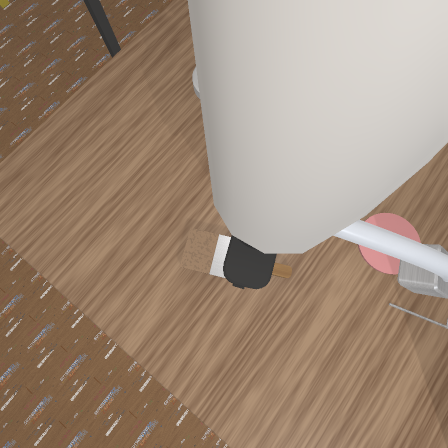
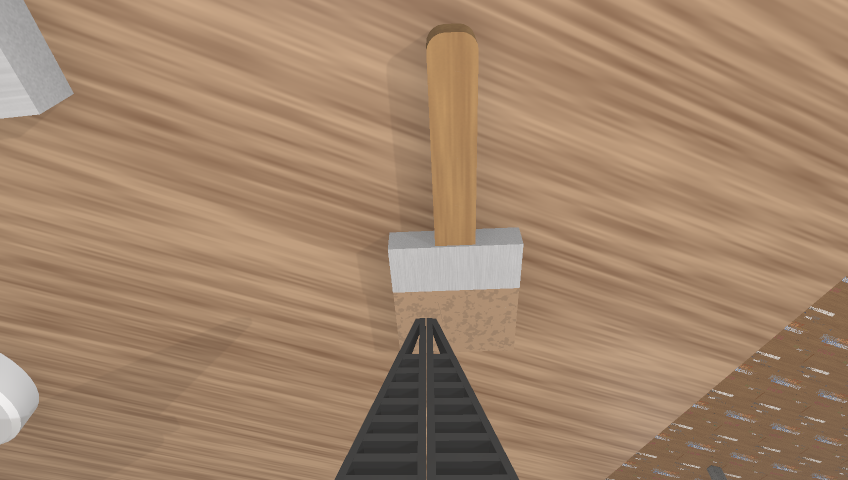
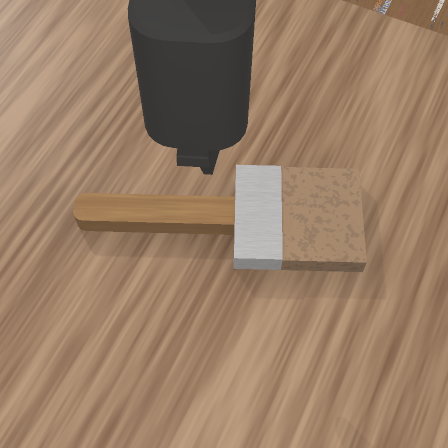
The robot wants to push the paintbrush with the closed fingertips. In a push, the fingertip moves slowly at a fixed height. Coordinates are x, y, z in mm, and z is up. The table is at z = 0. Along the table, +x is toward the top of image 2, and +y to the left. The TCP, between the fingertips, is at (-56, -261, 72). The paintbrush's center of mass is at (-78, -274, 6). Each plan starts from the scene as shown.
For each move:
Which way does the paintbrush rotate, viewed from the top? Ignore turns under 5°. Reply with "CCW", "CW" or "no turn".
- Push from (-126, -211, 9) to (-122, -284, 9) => CCW
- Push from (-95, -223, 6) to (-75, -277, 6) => no turn
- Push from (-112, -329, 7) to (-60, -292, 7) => CCW
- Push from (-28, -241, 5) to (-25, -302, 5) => CW
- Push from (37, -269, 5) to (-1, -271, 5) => no turn
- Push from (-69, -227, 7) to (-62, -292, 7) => CW
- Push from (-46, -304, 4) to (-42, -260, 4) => CCW
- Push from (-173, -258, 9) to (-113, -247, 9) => CW
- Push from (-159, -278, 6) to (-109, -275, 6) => no turn
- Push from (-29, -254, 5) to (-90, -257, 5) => CCW
